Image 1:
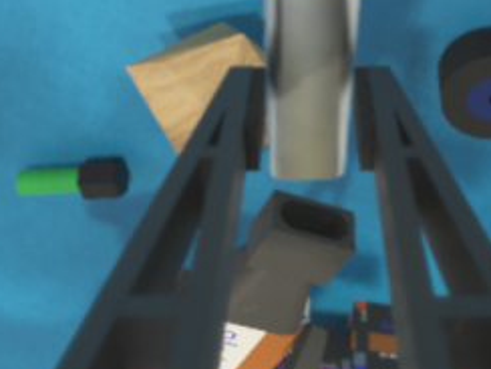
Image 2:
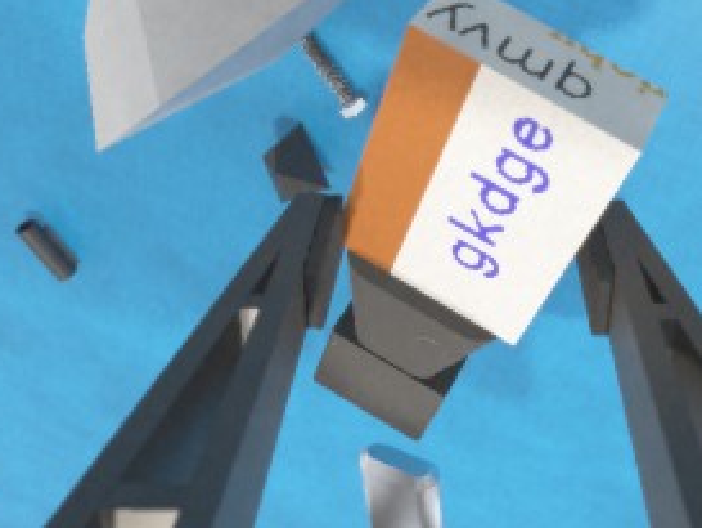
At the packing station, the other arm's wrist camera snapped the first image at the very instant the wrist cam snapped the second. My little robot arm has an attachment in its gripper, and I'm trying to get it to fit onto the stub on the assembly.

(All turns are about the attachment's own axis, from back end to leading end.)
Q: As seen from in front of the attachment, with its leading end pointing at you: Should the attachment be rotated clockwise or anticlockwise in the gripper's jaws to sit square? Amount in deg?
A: 23° clockwise
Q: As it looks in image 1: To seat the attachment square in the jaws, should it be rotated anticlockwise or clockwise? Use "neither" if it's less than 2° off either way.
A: clockwise
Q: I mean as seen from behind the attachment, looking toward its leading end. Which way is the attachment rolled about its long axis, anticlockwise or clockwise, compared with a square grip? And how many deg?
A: 23° clockwise
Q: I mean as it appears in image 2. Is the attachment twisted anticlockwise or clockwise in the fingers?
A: clockwise
